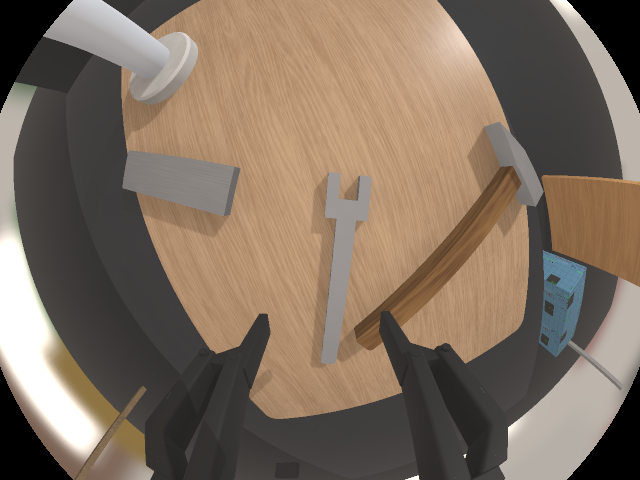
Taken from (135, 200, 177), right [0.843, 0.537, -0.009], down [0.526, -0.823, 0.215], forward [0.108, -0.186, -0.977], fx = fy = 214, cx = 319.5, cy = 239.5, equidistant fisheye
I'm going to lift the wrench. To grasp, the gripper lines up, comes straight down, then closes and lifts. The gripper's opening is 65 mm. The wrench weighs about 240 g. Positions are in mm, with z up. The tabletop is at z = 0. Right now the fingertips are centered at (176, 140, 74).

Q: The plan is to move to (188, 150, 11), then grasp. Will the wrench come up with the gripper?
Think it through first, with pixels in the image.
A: Open fingertips: (303, 280) and (379, 278)
Their height above the table: 11 mm
Way in: clear.
Between the pads: nothing. They close 2 mm short of it.
Answer: No

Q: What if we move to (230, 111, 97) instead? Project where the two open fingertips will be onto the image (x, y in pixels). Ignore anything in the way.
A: (320, 408) and (417, 397)

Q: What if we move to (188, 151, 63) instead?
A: (298, 311) and (401, 306)

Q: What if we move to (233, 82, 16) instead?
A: (308, 355) and (373, 352)

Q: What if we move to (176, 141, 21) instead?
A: (284, 285) and (364, 284)

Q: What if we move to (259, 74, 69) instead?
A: (326, 410) and (399, 403)

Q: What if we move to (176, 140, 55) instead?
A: (275, 308) and (373, 306)
